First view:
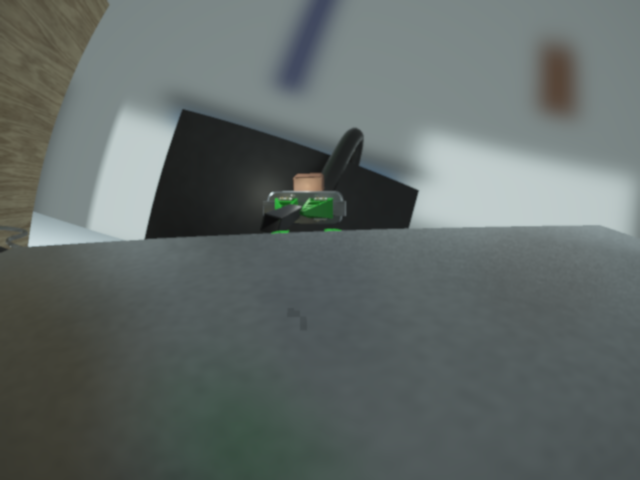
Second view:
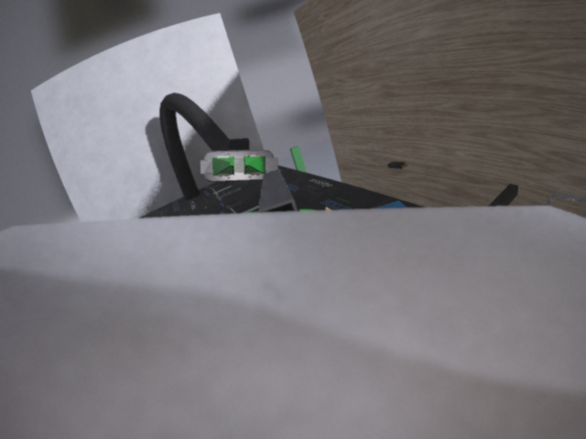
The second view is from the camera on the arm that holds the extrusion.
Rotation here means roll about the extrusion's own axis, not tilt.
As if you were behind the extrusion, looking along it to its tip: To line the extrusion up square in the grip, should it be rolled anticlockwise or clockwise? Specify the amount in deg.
clockwise, 16°

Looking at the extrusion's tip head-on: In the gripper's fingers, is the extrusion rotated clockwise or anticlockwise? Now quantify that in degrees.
clockwise, 16°
